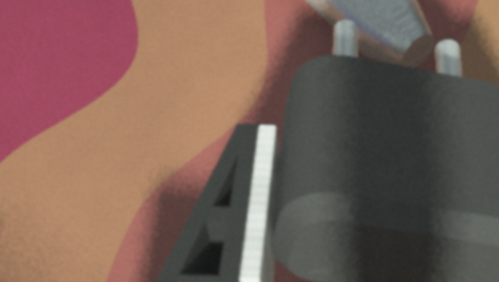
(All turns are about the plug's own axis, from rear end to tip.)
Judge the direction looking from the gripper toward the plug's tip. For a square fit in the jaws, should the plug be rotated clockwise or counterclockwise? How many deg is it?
12.8° counterclockwise
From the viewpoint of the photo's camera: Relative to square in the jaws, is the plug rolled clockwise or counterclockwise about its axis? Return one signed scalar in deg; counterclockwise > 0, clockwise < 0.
-12.8
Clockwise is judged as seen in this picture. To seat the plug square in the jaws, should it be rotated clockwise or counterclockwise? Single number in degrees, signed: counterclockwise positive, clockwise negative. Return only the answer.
12.8
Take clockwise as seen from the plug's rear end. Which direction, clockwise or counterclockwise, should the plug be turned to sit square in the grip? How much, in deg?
12.8° counterclockwise
